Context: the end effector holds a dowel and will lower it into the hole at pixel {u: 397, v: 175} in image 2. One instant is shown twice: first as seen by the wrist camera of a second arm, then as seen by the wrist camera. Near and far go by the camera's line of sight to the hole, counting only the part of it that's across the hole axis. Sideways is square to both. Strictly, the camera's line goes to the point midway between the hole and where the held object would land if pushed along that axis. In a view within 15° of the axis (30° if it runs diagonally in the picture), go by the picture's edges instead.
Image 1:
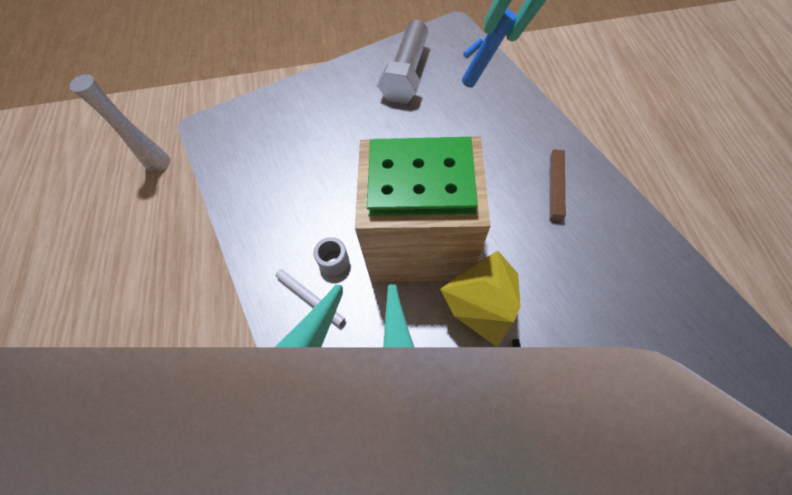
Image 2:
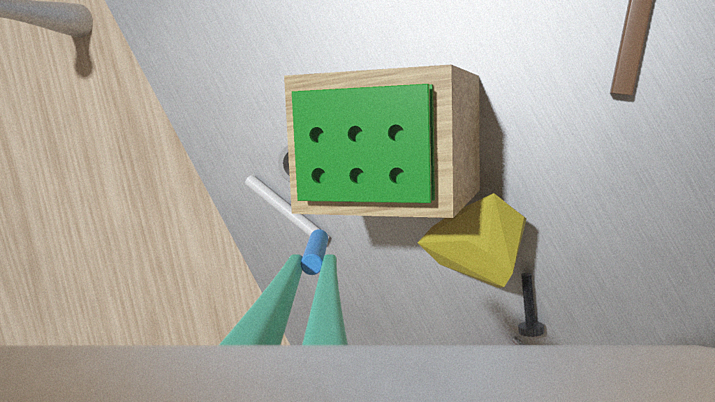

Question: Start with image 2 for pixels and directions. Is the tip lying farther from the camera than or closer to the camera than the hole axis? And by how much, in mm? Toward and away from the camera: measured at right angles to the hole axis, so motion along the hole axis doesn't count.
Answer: 4.9 mm farther
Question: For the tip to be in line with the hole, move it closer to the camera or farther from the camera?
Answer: closer
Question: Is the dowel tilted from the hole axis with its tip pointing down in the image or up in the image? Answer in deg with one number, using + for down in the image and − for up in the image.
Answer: -9
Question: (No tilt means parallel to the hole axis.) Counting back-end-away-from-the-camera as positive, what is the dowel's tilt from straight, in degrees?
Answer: -17 degrees
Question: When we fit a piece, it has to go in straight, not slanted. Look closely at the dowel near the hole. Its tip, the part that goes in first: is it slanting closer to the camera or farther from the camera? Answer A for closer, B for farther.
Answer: B
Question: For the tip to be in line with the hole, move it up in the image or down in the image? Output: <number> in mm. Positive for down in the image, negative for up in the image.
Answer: -7.9
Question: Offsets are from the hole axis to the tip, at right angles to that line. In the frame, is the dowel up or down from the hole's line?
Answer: It's down from the line in the frame.
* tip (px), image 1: (467, 82)
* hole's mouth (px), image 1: (451, 188)
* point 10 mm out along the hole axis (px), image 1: (452, 178)
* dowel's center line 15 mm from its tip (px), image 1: (487, 49)
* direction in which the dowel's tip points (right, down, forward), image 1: [-0.29, 0.39, 0.88]
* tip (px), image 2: (319, 237)
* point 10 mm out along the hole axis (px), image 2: (390, 178)
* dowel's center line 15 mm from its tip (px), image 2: (315, 251)
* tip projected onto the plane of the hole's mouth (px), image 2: (395, 196)
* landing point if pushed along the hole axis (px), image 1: (450, 202)
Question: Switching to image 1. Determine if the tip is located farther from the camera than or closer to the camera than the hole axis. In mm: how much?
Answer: 9.3 mm closer
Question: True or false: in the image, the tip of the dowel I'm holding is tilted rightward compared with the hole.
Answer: False
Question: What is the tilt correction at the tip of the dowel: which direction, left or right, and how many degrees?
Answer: Right, 19°
